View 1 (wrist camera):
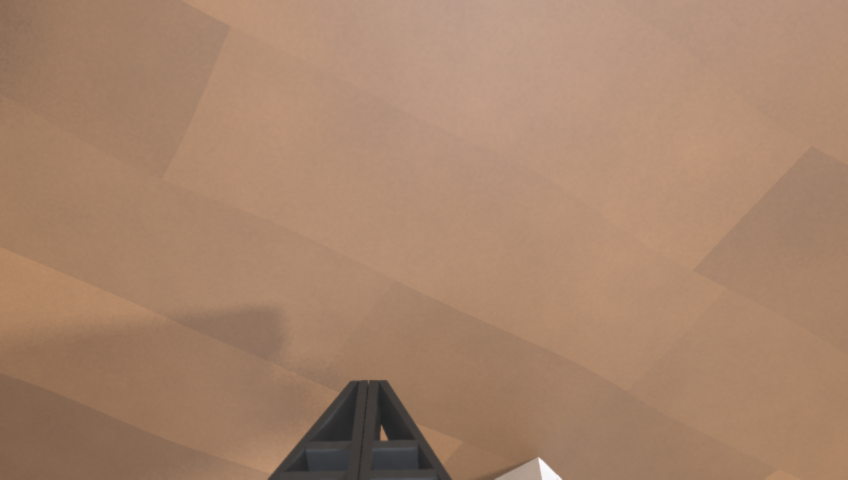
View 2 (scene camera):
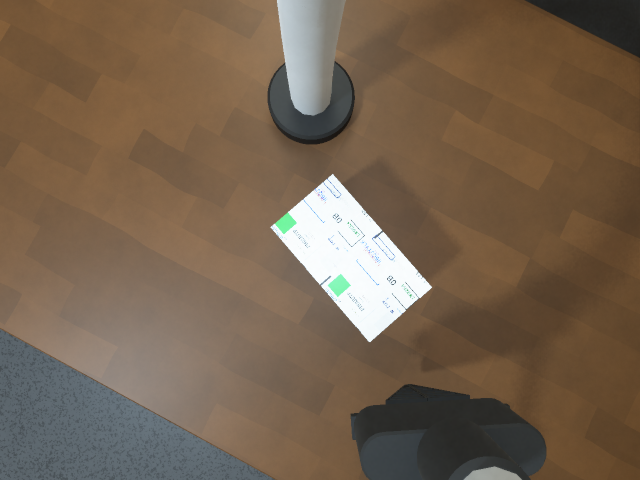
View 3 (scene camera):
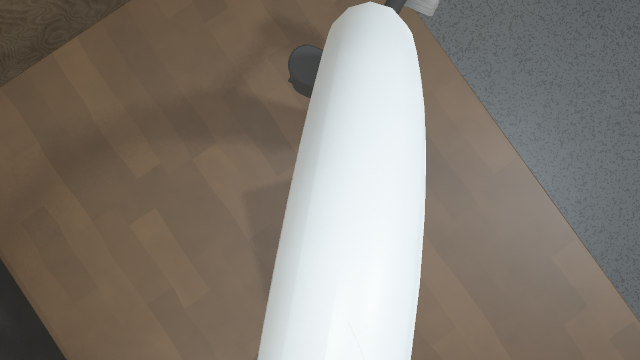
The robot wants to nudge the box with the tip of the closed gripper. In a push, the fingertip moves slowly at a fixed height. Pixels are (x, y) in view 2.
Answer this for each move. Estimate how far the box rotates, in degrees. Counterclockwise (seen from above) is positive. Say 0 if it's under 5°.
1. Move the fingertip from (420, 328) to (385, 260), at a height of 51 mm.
16
